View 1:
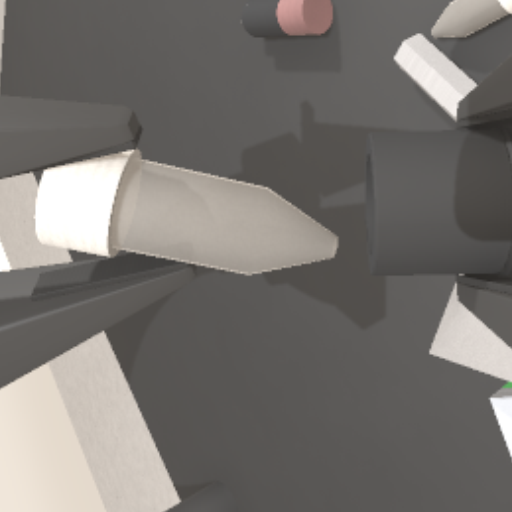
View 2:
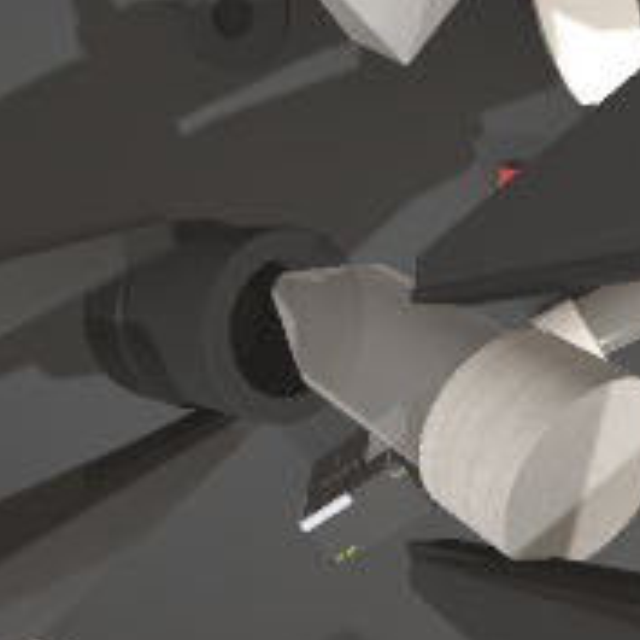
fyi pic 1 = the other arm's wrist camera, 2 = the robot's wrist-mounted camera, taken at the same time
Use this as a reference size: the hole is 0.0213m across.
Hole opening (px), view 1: (369, 204)
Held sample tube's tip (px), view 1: (335, 247)
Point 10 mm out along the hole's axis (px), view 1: (321, 205)
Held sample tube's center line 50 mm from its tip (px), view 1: (84, 194)
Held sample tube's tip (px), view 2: (286, 288)
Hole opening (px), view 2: (289, 327)
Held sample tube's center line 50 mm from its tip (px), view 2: (555, 457)
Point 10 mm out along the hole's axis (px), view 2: (331, 333)
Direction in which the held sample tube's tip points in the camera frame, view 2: [-0.46, -0.44, 0.77]
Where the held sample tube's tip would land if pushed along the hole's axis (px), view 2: (256, 285)
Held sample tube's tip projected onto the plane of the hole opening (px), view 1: (371, 246)
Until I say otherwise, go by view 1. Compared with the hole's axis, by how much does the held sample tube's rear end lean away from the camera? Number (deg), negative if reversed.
-10
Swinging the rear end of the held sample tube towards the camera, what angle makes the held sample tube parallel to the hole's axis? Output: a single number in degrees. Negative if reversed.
-10
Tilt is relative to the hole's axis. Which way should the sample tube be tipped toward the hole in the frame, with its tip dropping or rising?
rising
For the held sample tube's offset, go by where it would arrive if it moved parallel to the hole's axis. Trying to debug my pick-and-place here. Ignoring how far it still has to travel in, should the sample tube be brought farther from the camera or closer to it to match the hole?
Farther
